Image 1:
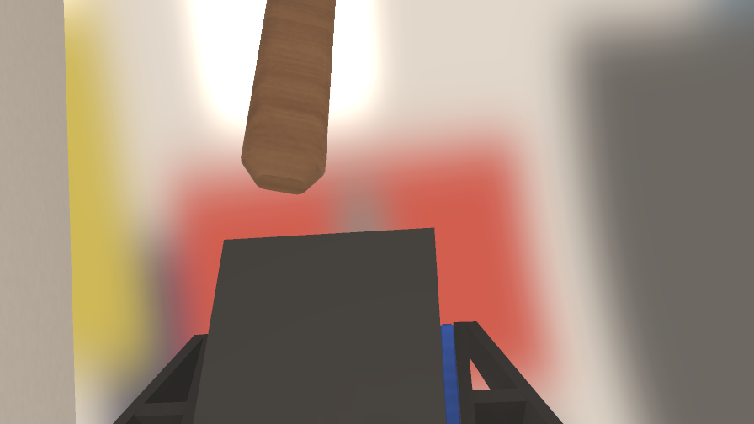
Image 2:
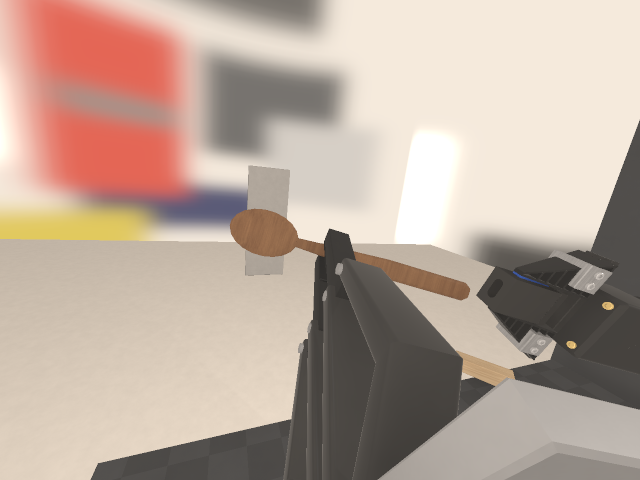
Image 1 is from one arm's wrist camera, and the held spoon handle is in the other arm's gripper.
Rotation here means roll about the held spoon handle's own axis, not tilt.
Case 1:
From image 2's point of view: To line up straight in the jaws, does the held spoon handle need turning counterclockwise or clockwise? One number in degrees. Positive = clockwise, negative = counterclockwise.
29
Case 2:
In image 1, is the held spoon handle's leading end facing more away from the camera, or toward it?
toward
